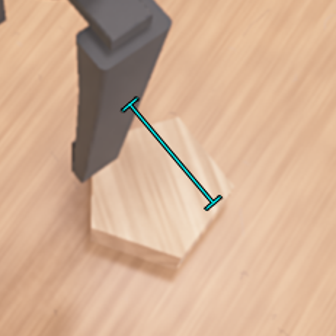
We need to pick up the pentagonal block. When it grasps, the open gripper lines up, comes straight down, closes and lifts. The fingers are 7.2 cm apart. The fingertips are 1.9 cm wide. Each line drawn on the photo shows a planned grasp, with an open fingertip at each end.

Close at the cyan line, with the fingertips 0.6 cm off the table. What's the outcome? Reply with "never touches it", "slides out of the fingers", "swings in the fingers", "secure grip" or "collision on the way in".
collision on the way in
